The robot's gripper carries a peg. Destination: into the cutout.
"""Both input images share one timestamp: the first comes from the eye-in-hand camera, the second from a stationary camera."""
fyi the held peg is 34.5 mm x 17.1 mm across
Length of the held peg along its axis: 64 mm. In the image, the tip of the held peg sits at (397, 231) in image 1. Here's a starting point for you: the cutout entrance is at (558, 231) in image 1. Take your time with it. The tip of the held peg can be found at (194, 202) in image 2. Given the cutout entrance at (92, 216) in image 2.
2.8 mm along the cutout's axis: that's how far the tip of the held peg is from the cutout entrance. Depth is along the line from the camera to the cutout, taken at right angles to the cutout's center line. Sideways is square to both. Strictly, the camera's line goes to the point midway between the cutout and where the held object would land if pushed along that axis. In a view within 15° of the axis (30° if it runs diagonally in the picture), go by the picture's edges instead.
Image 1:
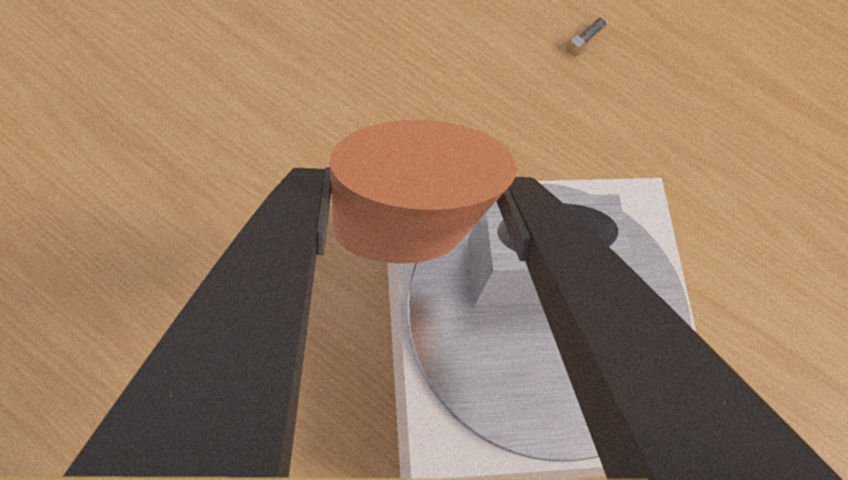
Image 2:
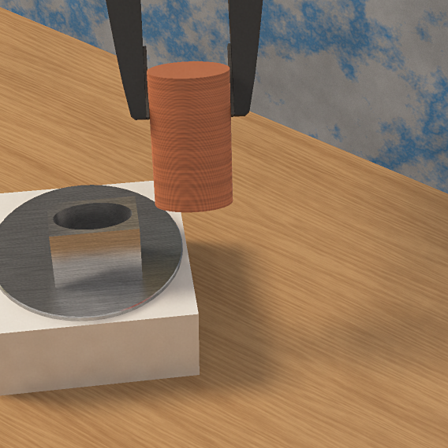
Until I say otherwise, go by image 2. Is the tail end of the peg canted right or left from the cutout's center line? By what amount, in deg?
left, 1 degree
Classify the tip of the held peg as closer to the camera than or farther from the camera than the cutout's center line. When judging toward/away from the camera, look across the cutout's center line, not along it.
farther
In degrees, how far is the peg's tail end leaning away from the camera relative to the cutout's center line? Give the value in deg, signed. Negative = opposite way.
12
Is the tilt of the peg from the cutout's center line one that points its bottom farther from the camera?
no
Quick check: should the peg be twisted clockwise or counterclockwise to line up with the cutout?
counterclockwise
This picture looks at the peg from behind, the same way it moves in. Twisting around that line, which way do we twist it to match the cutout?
Counterclockwise.
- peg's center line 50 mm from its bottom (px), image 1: (416, 183)
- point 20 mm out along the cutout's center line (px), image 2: (89, 181)
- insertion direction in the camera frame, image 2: [-0.03, 0.69, 0.72]
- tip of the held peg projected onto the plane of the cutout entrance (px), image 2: (194, 207)
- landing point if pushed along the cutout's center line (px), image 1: (397, 236)
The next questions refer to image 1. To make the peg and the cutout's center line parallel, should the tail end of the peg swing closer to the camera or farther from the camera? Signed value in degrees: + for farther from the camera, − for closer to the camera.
11
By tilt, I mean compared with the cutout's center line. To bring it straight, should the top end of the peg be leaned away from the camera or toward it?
Lean it 11 degrees away from the camera.
